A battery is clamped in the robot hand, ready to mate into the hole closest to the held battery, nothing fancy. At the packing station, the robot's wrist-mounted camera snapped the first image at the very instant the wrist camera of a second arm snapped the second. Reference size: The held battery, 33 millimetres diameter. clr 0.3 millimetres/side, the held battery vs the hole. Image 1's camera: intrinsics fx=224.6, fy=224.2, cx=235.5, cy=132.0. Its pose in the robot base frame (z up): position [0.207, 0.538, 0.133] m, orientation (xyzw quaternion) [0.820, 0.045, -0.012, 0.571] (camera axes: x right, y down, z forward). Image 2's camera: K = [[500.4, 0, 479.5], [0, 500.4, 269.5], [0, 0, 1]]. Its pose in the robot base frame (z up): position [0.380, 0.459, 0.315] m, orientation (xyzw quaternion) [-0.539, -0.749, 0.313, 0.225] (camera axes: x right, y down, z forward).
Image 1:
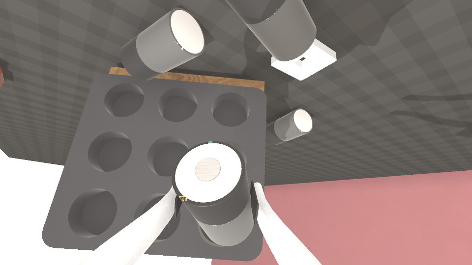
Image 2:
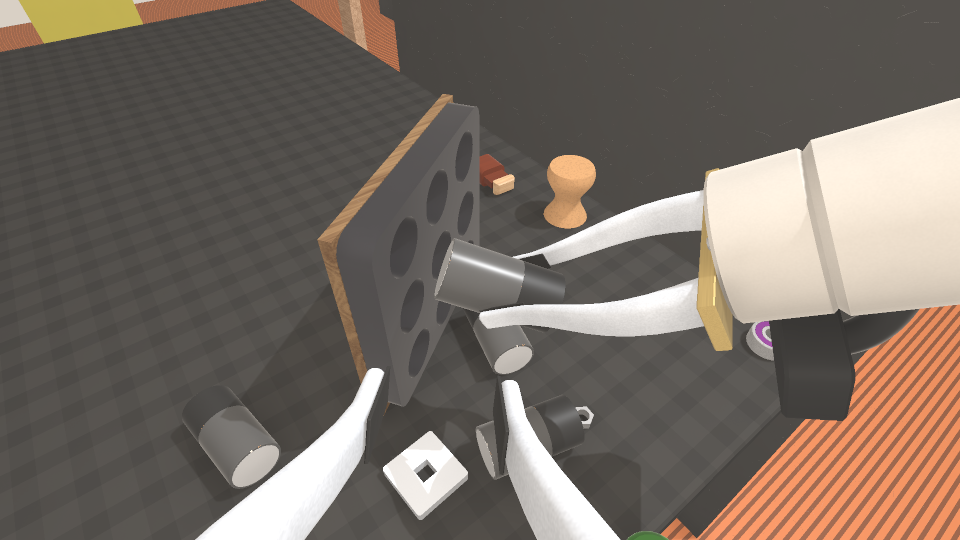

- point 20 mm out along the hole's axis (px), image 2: (439, 255)
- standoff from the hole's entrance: 24.1 mm
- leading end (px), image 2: (443, 268)

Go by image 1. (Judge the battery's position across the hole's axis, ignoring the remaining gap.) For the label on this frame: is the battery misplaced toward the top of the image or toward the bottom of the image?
Top

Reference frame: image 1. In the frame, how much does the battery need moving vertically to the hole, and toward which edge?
2.5 mm, toward the bottom edge
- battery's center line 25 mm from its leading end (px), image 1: (222, 202)
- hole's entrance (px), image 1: (220, 221)
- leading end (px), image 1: (228, 218)
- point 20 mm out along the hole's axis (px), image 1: (220, 222)
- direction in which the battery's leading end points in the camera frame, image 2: [-0.94, -0.30, -0.16]
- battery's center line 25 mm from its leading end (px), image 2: (489, 282)
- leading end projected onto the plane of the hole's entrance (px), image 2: (400, 258)

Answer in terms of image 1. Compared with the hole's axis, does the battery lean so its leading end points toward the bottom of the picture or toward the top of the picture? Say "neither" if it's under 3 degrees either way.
down
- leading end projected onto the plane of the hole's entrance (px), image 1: (227, 218)
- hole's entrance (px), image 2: (404, 247)

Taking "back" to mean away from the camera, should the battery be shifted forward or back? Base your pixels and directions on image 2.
back
